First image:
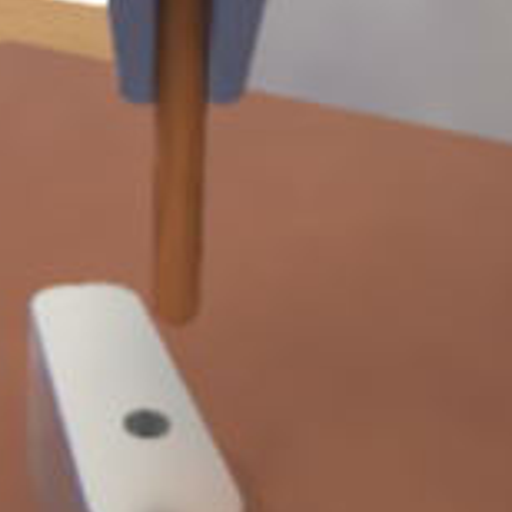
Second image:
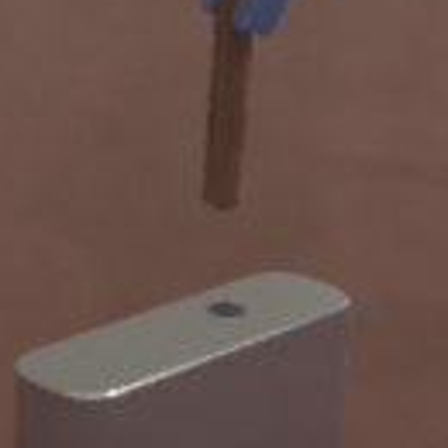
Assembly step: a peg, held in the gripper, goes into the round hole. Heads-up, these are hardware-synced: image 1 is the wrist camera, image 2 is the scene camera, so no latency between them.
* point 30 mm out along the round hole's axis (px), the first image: (159, 251)
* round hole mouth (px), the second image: (226, 309)
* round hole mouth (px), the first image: (146, 424)
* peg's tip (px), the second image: (220, 205)
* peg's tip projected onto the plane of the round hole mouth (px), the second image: (217, 303)
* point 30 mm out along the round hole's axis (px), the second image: (230, 154)

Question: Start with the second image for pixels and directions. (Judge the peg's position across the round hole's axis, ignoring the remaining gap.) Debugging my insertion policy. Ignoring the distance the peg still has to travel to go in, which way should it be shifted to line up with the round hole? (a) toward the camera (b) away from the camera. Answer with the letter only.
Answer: a

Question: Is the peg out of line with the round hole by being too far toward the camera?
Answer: No
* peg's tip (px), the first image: (175, 317)
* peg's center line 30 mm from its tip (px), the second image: (231, 49)
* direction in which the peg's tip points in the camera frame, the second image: [-0.06, 0.98, 0.19]

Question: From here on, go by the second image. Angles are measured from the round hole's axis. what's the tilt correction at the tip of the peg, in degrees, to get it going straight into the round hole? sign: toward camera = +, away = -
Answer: +2°

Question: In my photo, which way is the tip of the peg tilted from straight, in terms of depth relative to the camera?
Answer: Away from the camera
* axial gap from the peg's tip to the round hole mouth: 19.3 mm

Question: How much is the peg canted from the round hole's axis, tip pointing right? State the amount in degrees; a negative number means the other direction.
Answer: -3

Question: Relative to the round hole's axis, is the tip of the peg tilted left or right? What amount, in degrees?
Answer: left, 3°
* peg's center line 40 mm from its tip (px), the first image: (181, 55)
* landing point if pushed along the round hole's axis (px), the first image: (167, 425)
